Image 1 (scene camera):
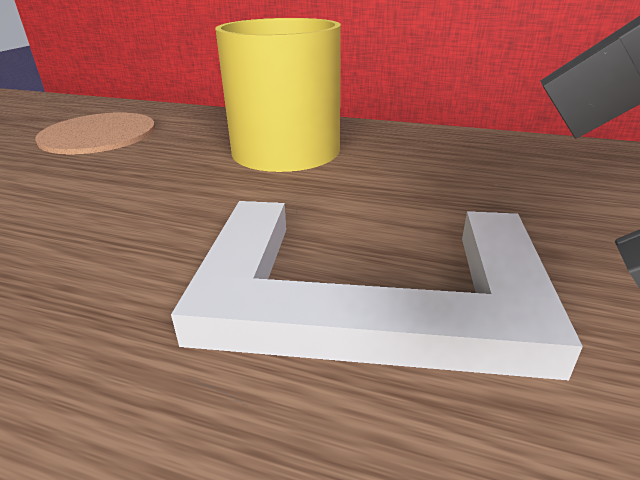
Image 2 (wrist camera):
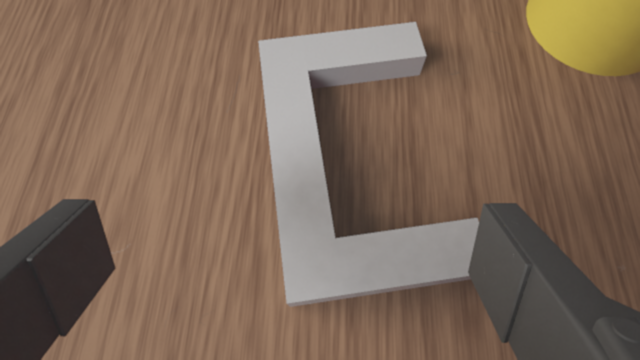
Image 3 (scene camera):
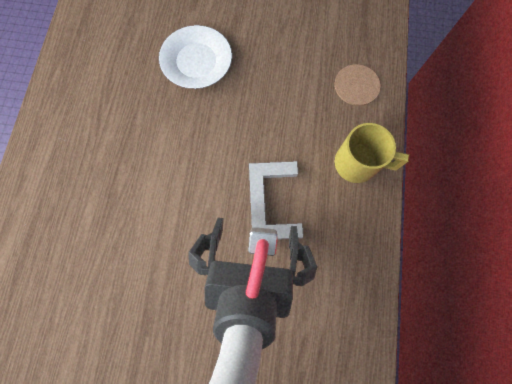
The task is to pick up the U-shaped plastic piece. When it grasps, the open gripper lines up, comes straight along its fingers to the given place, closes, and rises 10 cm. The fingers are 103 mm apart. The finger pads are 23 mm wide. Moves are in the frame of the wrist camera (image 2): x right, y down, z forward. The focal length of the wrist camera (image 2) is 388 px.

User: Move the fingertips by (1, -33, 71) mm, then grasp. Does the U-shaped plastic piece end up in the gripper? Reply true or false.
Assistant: true
